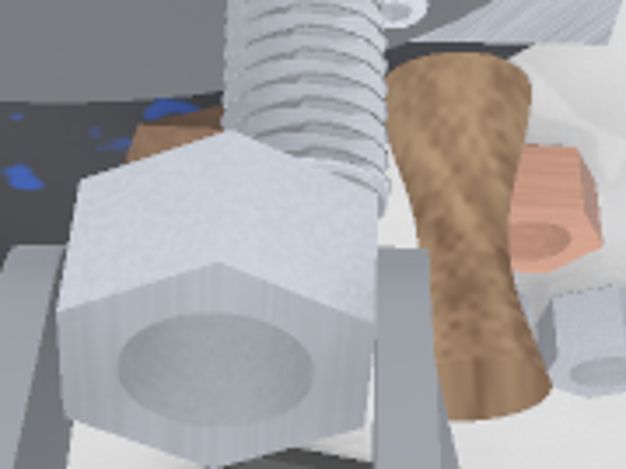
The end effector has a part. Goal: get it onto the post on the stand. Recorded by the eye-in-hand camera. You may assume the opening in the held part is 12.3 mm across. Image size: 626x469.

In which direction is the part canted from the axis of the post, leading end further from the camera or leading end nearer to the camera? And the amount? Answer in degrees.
further, 11°
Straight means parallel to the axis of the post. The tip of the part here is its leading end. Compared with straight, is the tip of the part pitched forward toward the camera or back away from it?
The tip is pitched back away from the camera.
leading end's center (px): [228, 236]
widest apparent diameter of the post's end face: 168 px
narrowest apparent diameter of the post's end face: 78 px
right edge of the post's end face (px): [388, 207]
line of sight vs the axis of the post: 63°
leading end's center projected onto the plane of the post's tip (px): [229, 205]
